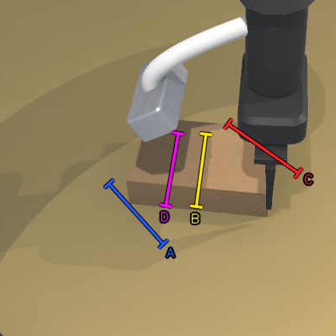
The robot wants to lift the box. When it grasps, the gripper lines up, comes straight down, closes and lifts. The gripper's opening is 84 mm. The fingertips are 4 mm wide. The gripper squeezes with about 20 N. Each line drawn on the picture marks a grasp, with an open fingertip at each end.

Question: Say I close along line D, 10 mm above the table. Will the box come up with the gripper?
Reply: Yes
